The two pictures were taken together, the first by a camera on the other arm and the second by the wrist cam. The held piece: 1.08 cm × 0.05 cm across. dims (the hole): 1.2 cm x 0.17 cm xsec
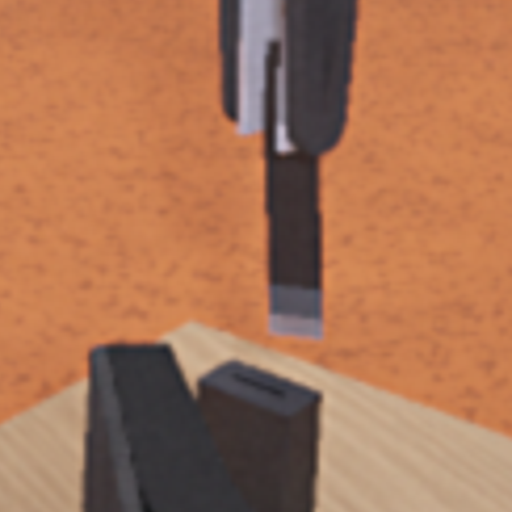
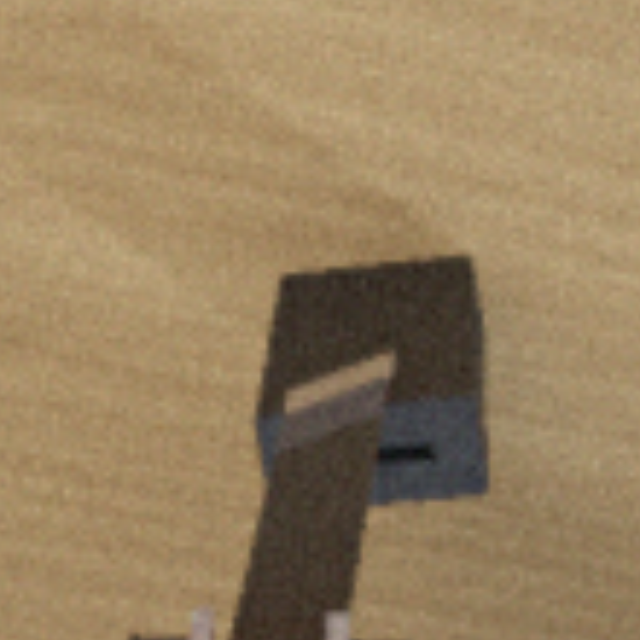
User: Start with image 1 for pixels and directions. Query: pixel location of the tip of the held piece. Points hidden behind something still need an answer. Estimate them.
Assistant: [295, 336]
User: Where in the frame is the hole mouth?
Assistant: [259, 384]
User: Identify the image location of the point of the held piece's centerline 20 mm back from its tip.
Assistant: [294, 236]
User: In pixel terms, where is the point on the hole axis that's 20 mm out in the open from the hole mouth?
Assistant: [261, 285]
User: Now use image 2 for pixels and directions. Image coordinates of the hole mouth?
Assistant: [370, 458]
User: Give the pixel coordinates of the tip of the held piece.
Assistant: [340, 373]
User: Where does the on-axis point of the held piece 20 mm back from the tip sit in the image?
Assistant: [314, 503]
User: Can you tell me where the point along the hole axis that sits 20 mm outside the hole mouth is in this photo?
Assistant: [360, 590]
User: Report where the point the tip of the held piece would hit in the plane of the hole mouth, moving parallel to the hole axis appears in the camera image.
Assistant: [343, 346]
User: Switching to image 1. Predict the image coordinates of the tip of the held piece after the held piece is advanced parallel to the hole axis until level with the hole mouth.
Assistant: [295, 358]
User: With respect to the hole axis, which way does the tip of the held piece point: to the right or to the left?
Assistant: right
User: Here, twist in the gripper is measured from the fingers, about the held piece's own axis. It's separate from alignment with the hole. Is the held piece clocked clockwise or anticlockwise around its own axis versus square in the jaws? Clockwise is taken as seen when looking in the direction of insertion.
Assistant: anticlockwise
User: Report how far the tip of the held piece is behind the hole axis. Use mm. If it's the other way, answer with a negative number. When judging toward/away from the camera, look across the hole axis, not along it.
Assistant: +11
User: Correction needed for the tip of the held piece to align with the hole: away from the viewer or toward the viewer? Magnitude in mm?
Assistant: 11 mm toward
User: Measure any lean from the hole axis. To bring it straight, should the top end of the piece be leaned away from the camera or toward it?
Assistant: Lean it 2 degrees toward the camera.
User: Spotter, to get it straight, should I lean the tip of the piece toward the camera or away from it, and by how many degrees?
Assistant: Away from the camera, 2°
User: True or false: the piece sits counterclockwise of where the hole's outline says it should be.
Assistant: True.
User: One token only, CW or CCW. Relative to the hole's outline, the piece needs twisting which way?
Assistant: CW
